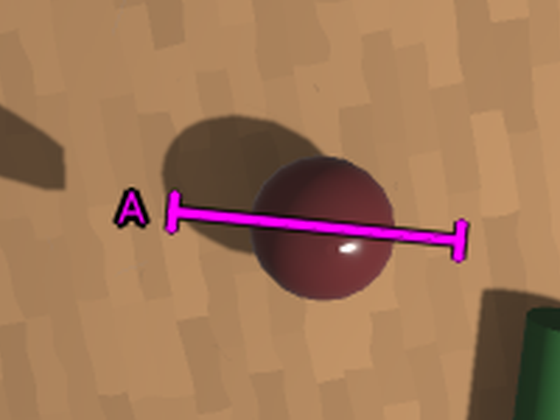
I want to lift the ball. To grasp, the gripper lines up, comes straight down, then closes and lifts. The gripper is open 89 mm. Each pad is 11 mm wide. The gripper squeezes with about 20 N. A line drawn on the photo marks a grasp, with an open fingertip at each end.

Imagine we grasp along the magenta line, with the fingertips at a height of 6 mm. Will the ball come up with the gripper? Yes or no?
Yes
